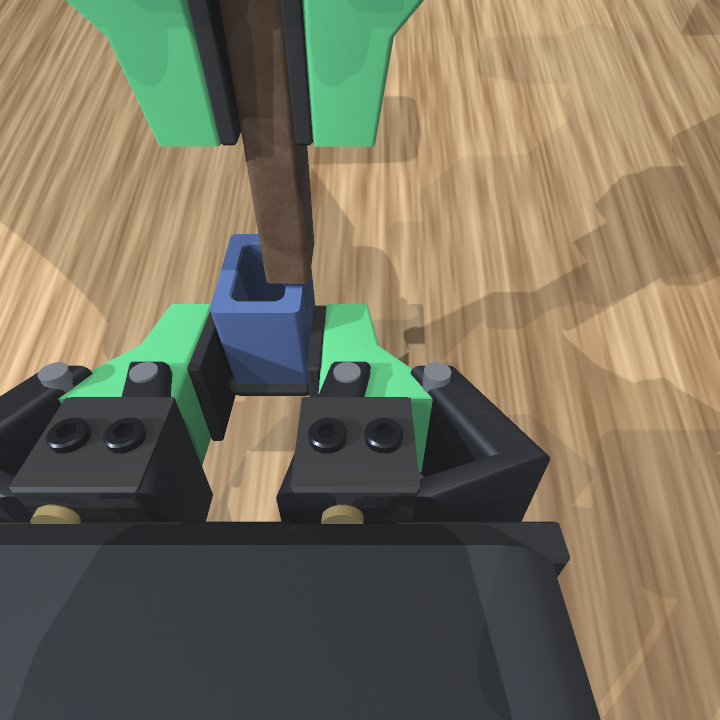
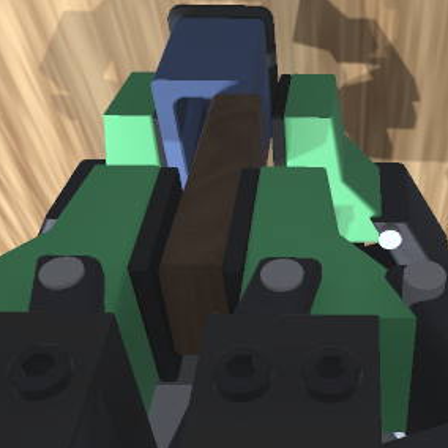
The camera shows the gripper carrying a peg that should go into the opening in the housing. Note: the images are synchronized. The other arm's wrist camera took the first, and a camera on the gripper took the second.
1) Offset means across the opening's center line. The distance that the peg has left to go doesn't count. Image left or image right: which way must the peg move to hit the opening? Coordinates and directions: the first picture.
Image left

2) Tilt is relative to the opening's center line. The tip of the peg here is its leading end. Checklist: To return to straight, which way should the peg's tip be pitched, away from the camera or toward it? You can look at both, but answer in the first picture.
The tip should be pitched 5° away from the camera.

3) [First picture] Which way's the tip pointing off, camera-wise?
Toward the camera.

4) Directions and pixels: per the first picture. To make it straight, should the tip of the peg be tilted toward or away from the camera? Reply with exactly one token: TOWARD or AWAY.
AWAY

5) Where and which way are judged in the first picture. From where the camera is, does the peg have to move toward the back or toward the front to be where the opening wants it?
front

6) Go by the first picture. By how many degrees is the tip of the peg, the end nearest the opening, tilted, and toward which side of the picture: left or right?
2° to the left

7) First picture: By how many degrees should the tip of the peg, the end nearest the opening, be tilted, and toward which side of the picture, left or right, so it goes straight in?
2° to the right

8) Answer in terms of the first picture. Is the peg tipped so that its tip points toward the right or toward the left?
Its tip points toward the left.
